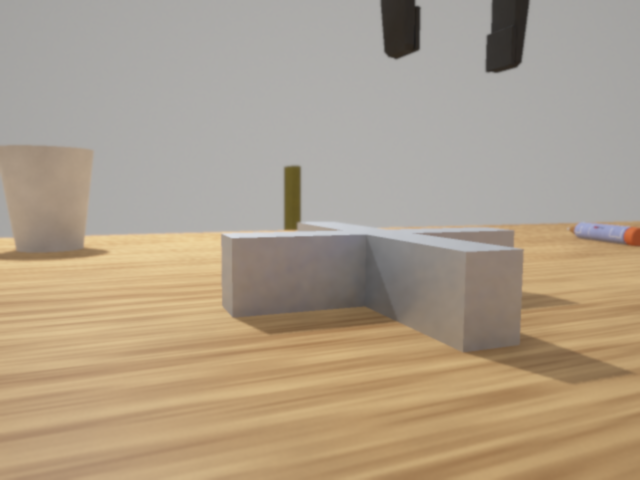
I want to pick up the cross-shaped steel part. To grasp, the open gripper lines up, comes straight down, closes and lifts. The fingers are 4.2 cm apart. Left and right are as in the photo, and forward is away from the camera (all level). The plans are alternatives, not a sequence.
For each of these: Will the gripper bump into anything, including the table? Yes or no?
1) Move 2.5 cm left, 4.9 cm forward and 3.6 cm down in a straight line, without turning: No
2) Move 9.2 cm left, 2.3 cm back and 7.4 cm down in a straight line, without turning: No
